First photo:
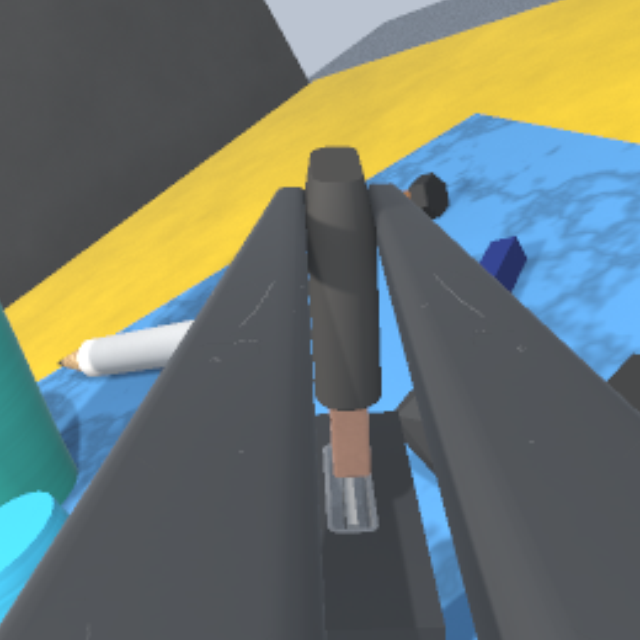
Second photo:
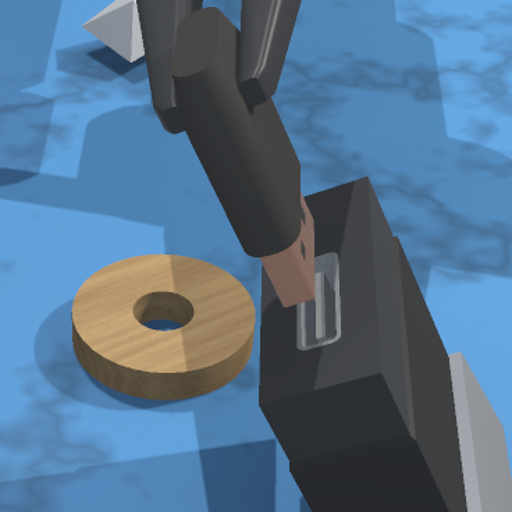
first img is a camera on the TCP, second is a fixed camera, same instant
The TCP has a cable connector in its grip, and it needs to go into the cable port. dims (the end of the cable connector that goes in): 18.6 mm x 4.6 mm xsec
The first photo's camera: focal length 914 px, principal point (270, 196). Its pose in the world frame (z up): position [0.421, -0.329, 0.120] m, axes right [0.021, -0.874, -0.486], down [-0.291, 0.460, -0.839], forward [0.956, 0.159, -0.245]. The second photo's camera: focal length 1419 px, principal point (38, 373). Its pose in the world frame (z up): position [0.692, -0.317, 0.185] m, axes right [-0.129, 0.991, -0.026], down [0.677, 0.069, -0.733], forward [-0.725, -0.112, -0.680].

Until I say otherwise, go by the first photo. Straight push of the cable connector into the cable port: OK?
Yes. It's lined up and straight, so slide it straight in.
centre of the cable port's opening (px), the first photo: (348, 484)
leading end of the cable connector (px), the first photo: (348, 437)
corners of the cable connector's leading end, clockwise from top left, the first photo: (328, 402), (360, 401), (371, 477), (334, 479)
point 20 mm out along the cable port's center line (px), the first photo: (344, 352)
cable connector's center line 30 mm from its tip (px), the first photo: (338, 227)
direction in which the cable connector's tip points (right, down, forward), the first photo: [0.06, 0.95, 0.30]
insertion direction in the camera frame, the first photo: [0.05, 0.96, 0.29]
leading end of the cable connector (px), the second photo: (299, 263)
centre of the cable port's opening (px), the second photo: (318, 300)
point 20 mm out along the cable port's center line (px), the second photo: (267, 195)
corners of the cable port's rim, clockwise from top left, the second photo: (301, 264), (333, 254), (336, 338), (301, 348)
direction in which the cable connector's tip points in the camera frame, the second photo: [0.45, 0.70, 0.56]
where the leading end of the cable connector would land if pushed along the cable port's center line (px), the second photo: (317, 300)
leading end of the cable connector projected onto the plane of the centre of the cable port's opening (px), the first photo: (349, 484)
